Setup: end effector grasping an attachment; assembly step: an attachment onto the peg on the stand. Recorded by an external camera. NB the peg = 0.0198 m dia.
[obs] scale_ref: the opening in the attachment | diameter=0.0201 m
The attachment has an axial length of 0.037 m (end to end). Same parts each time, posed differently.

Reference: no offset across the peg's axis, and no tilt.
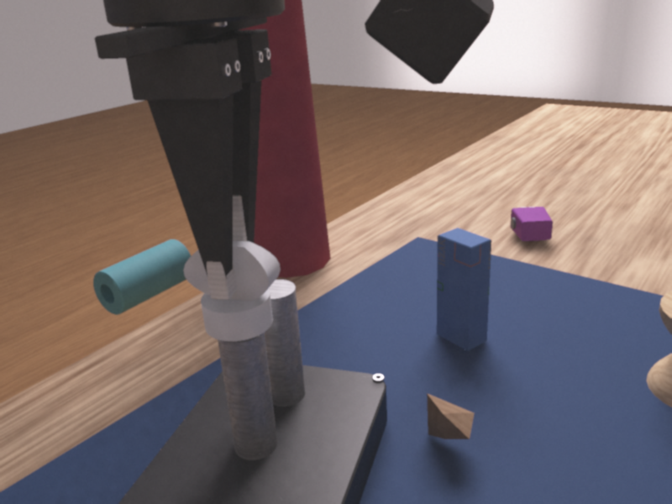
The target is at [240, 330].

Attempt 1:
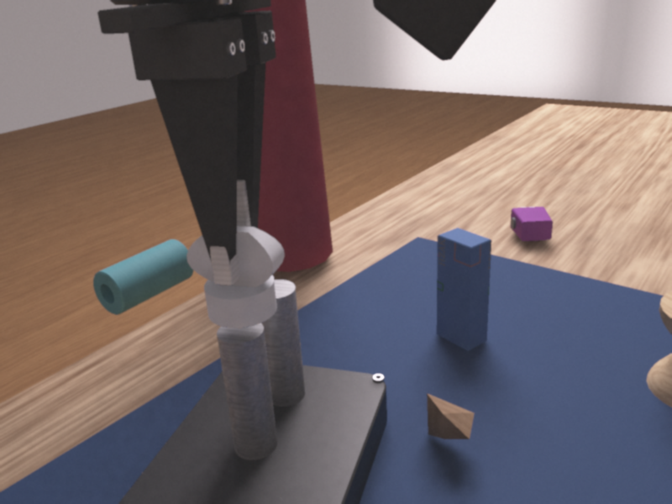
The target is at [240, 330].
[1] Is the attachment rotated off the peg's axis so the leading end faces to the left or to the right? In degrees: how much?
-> 0°
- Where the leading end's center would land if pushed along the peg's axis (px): [245, 331]
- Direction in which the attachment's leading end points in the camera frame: [0.06, 0.91, 0.41]
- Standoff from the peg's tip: 10 mm

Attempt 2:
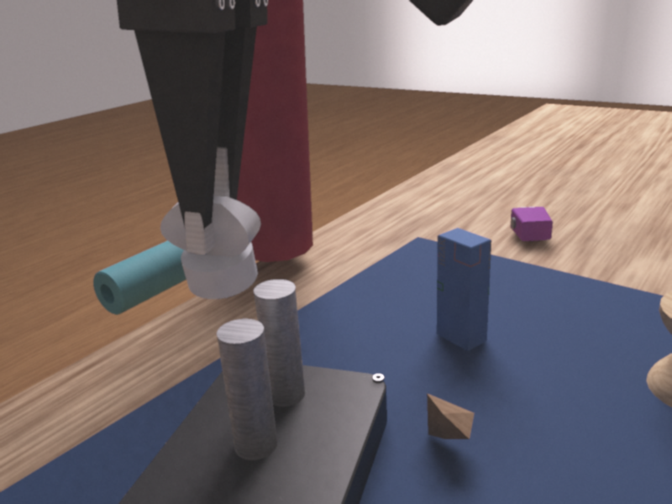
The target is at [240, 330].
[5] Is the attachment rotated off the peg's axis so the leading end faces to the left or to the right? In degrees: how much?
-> Right, 4°
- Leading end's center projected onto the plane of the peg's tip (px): [230, 329]
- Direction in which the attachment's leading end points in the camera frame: [0.10, 0.83, 0.54]
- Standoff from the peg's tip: 24 mm

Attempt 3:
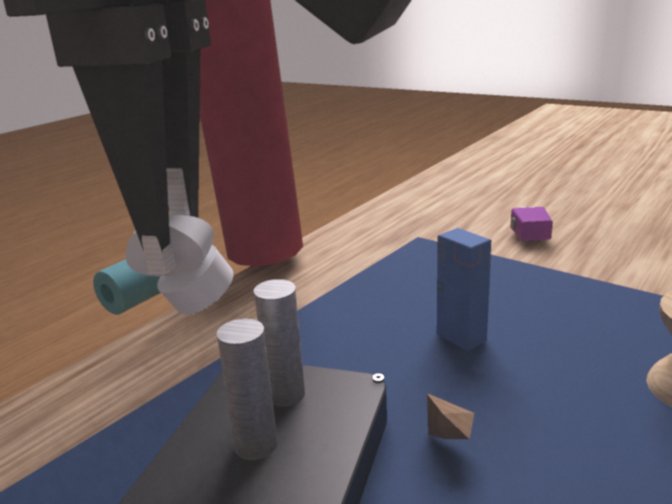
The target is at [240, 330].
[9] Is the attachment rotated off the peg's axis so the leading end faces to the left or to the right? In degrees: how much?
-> Right, 26°
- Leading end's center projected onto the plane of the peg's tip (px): [210, 325]
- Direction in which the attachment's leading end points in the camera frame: [0.46, 0.72, 0.52]
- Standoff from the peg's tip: 17 mm

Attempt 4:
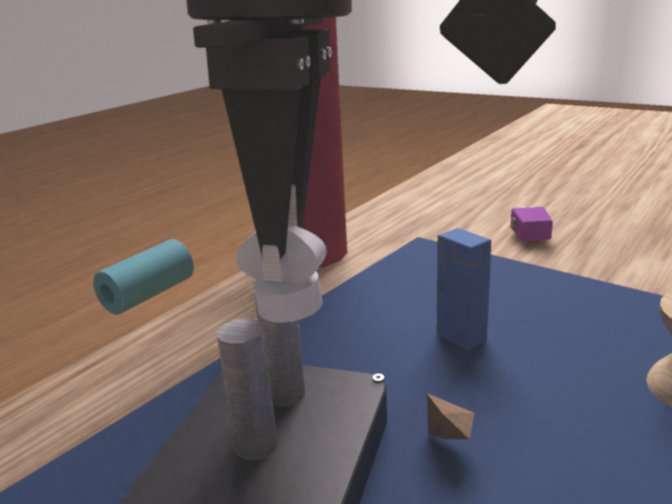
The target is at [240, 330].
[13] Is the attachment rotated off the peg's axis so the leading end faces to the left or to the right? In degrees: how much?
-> Right, 4°
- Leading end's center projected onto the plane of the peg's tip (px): [291, 311]
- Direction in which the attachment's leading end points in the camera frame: [0.14, 0.91, 0.38]
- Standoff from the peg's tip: 2 mm

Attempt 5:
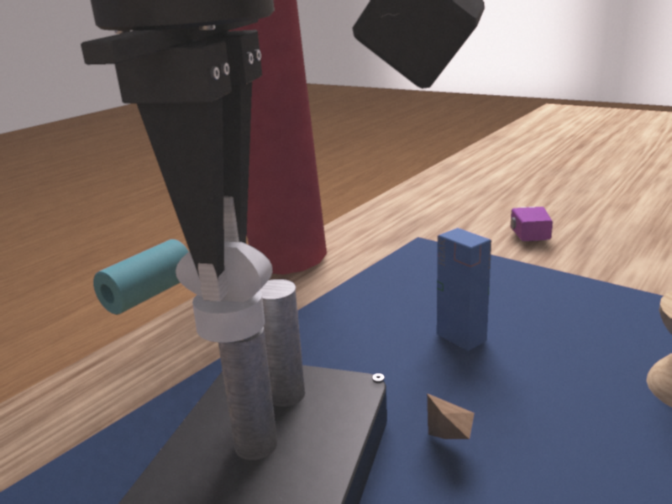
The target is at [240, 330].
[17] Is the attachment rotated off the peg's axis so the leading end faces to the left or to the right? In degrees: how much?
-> Left, 1°
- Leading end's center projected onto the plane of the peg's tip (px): [231, 332]
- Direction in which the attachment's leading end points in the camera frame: [0.05, 0.93, 0.37]
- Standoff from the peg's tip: 3 mm

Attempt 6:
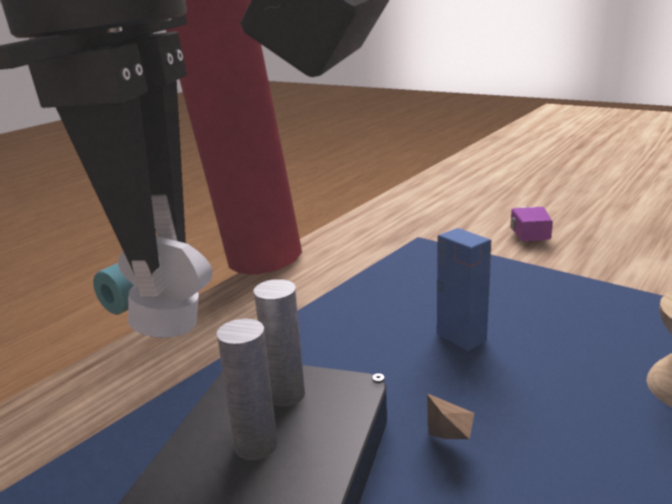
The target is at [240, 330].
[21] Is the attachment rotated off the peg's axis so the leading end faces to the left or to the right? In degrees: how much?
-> Left, 12°
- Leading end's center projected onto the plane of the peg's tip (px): [164, 328]
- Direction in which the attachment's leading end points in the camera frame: [-0.15, 0.92, 0.37]
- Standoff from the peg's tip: 4 mm

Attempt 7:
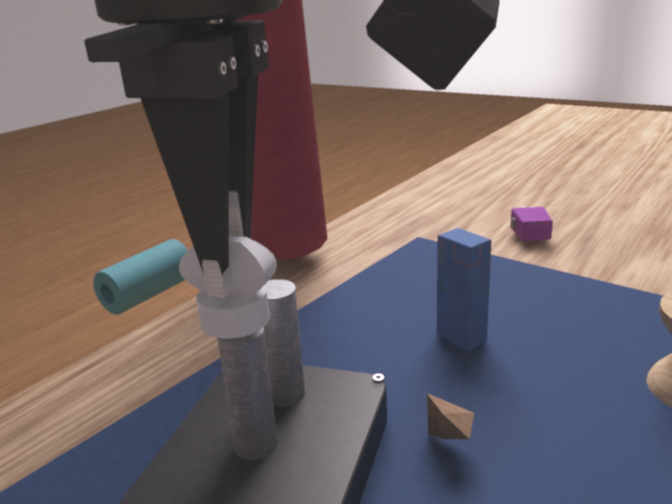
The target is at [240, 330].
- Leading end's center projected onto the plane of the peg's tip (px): [237, 334]
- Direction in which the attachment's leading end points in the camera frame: [0.06, 0.92, 0.39]
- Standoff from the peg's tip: 6 mm
